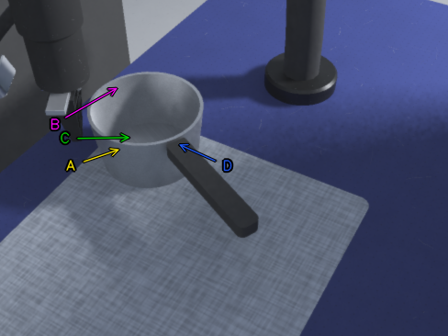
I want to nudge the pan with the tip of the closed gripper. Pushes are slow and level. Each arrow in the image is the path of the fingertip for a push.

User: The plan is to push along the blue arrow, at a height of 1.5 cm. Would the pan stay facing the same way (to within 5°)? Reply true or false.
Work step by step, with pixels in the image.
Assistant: The push goes from [215, 160] to [180, 144].
In the image, it goes mostly left.
The center of mass is at [152, 139]. Projected to the push's height, it's at [153, 148].
The push's line passes above the center of mass.
Pushing left, above the center of mass, turns it counterclockwise.
Answer: false
